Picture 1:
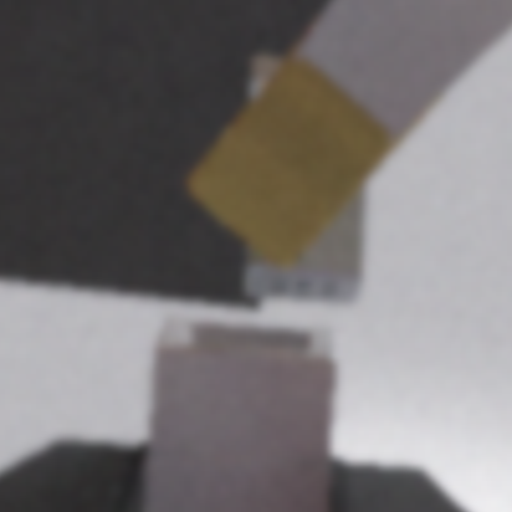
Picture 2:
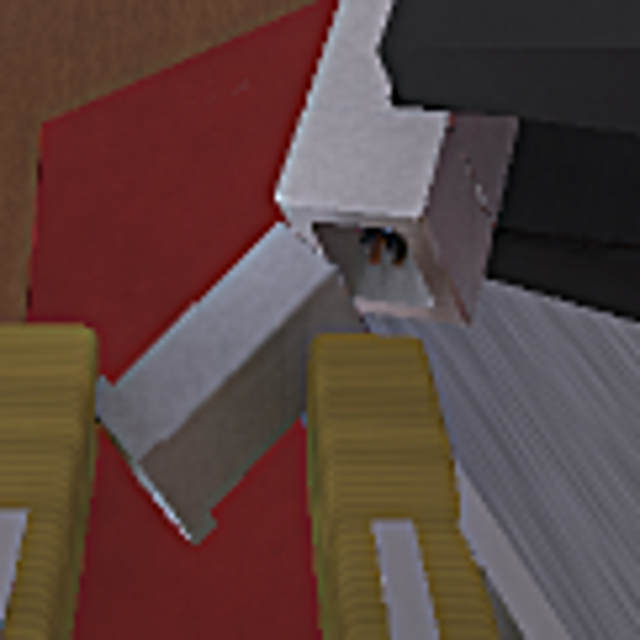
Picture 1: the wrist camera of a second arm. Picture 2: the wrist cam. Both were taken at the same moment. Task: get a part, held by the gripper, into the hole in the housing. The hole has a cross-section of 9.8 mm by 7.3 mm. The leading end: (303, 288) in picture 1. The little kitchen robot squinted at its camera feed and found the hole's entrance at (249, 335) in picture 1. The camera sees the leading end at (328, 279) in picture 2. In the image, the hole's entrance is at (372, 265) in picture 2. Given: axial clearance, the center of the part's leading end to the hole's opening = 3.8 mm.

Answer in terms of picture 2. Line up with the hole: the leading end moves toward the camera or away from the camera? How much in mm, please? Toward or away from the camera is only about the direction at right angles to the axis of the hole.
away, 3 mm
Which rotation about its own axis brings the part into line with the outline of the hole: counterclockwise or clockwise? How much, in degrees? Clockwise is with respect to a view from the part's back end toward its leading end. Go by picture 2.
clockwise, 2°
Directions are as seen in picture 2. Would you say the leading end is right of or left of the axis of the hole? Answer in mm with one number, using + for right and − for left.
-3
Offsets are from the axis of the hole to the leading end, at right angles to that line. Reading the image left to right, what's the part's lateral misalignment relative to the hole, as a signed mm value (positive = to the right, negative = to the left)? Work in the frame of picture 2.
-3 mm
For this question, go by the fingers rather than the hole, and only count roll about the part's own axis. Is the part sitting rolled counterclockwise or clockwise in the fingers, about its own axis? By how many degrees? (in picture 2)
counterclockwise, 32°
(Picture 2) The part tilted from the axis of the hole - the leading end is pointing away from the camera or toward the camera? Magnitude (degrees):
toward, 15°
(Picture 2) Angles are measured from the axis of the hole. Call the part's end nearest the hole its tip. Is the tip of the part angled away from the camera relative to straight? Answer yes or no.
no
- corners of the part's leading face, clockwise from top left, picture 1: (247, 269), (364, 278), (357, 307), (245, 298)
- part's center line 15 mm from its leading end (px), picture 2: (172, 436)
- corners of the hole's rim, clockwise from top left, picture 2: (307, 220), (401, 230), (436, 309), (345, 297)
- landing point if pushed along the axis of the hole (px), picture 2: (343, 231)
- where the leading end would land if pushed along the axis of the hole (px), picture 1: (300, 336)
